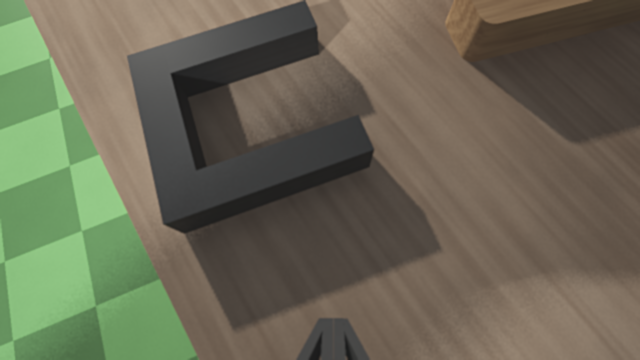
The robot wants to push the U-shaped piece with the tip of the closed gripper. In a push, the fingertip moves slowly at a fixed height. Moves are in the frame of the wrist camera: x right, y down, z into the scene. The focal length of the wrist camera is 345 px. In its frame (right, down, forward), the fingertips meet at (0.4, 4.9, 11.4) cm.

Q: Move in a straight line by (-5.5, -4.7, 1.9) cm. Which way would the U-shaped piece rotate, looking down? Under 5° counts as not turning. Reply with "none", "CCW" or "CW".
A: CW

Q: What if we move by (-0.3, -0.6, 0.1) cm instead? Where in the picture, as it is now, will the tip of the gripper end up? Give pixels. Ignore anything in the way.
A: (324, 306)

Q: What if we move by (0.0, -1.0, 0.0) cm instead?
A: (333, 294)
